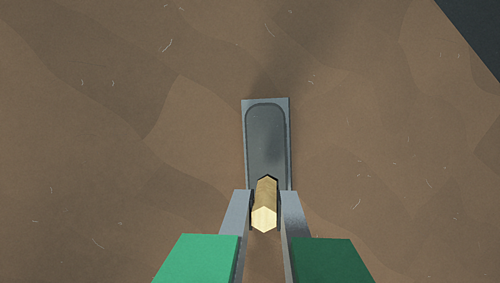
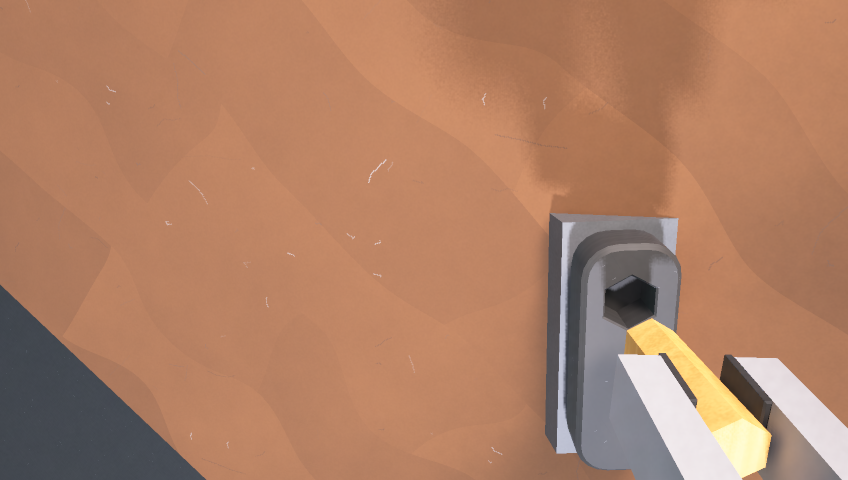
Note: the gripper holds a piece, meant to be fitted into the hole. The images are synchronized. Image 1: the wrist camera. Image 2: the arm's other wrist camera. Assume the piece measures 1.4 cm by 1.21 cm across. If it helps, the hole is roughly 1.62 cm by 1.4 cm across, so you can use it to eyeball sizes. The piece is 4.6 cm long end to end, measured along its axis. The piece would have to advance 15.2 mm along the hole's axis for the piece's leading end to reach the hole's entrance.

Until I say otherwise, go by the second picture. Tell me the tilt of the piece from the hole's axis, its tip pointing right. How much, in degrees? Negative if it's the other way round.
-1
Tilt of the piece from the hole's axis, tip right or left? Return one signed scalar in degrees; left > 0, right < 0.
1
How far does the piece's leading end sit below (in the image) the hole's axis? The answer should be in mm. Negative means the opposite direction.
5
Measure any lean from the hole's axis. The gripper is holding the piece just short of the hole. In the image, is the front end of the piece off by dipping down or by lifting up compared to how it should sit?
down
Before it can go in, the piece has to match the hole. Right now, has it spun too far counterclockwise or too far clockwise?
clockwise
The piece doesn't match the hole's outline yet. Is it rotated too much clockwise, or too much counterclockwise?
It's rotated too much clockwise.
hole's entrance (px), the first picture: [268, 185]
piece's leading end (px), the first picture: [267, 186]
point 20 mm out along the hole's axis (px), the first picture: [267, 195]
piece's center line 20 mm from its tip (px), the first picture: [265, 198]
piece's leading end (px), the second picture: [648, 343]
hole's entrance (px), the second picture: [630, 303]
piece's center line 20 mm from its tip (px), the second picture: [679, 381]
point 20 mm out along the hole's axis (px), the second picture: [655, 335]
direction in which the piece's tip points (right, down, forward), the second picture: [-0.01, -0.27, 0.96]
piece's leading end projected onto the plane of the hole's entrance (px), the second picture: [630, 318]
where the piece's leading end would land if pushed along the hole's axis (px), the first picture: [267, 179]
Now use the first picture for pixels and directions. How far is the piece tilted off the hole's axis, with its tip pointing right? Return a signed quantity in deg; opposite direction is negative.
1
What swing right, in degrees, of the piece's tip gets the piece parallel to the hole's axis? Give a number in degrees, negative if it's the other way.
-1
